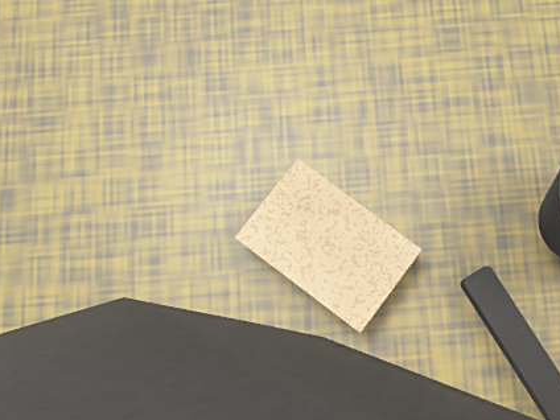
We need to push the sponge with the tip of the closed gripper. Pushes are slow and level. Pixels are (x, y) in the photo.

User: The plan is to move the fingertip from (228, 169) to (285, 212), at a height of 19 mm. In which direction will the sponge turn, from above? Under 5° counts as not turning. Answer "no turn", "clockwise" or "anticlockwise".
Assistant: no turn
